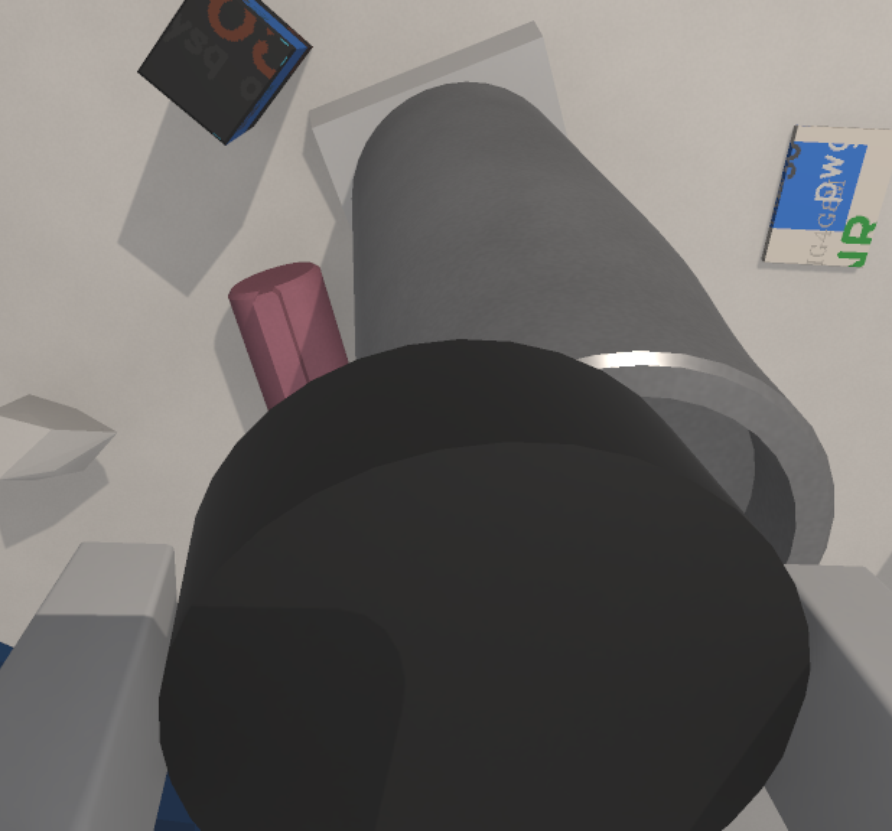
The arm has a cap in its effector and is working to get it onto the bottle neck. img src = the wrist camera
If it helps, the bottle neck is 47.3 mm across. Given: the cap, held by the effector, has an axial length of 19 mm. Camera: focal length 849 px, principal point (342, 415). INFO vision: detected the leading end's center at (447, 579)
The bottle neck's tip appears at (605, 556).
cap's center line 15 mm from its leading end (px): (475, 687)
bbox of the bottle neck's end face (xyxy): [392, 365, 829, 703]
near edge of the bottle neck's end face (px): (566, 376)
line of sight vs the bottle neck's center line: 43°
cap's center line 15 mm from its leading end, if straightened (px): (465, 697)
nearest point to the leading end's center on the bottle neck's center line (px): (617, 584)
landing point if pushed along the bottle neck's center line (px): (443, 551)
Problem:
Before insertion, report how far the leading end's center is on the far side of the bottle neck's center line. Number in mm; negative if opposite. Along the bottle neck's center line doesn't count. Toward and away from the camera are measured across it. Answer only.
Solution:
-6
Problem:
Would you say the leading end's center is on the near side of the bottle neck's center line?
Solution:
yes
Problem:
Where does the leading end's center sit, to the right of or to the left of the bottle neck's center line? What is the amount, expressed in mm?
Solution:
left, 16 mm
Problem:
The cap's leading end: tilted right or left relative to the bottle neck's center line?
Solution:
left
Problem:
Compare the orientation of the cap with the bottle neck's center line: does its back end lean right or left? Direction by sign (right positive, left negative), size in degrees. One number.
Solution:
4
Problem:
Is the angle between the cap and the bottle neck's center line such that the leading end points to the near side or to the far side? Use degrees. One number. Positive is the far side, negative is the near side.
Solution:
3
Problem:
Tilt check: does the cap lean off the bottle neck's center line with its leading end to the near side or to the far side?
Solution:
far side
